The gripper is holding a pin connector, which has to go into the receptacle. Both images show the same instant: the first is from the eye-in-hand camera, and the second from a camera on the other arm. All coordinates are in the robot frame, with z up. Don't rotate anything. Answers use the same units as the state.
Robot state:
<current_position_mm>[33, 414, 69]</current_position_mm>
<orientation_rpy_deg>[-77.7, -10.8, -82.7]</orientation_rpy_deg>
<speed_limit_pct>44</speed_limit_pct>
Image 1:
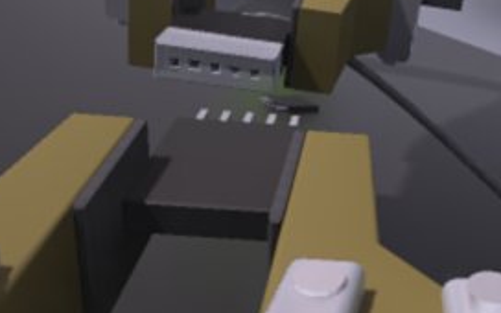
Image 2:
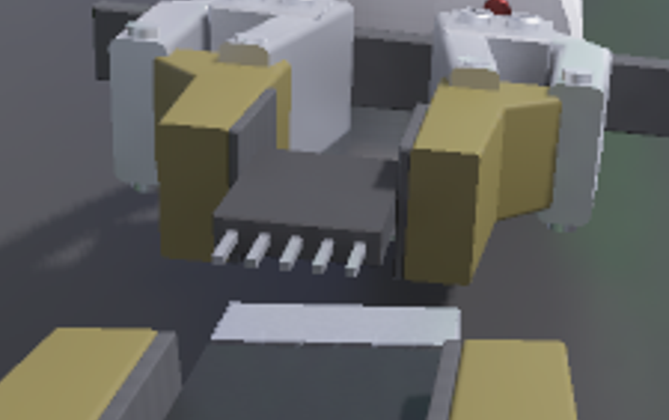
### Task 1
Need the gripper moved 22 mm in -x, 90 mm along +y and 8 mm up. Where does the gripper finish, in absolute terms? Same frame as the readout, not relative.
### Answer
[11, 504, 77]
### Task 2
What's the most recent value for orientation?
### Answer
[-77.7, -10.8, -82.7]
